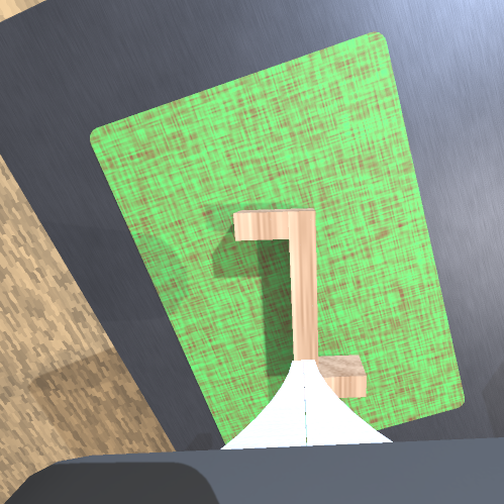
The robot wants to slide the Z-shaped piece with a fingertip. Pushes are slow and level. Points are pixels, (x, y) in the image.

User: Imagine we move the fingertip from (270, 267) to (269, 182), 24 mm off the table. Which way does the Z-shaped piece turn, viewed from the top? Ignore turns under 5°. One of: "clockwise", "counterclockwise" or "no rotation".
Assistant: clockwise
